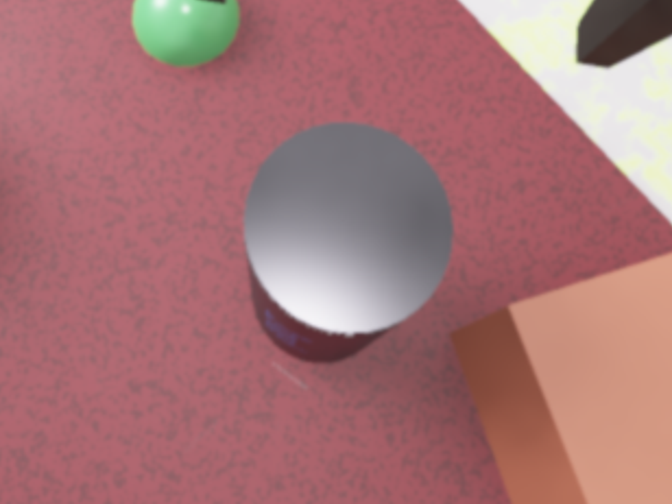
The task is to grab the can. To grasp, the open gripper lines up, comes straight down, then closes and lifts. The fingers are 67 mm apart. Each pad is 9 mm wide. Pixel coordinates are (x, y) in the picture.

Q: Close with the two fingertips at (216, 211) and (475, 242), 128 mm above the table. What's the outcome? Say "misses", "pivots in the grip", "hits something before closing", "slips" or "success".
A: success
